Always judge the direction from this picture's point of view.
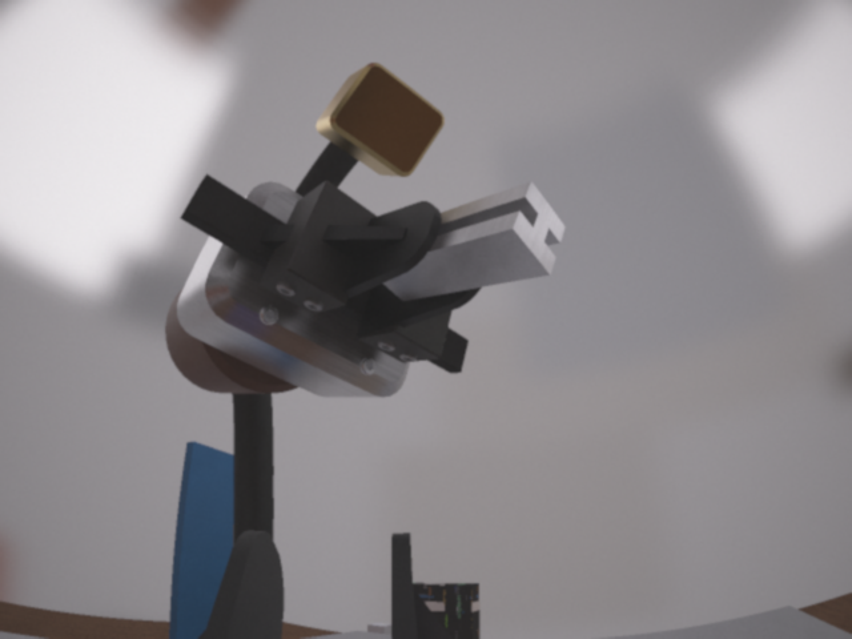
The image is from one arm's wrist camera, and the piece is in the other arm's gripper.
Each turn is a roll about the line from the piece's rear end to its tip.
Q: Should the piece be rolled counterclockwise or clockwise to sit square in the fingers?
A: counterclockwise

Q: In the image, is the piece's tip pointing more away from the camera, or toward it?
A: toward
